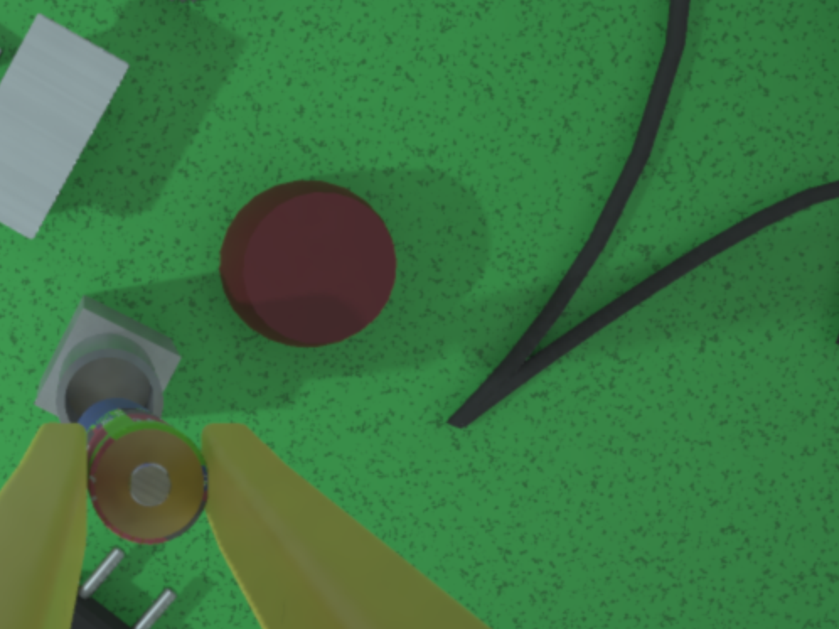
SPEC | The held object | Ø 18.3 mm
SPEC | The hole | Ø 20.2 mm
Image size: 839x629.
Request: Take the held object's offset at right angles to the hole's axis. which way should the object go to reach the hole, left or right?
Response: left
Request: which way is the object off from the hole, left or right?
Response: right
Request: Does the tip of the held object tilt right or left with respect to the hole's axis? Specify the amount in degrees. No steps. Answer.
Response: left, 3°
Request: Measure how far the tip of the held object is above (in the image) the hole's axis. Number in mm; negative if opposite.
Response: -6
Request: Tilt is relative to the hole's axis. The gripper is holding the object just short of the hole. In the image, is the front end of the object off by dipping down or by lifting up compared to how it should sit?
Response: down
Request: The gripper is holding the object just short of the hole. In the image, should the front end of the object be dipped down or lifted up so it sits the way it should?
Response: up
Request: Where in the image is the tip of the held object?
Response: (116, 440)
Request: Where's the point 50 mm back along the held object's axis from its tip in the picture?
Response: (139, 470)
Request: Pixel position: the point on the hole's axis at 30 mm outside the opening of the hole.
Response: (112, 432)
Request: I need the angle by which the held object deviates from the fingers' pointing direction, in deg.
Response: 9°
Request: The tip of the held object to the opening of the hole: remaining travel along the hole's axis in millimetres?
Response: Unclear when looking along the axis: about 4 to 28 mm. A look from the side would help.
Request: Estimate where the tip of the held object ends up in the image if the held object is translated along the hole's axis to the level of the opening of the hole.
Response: (115, 427)
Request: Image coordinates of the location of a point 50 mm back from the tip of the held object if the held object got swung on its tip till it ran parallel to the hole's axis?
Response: (124, 512)
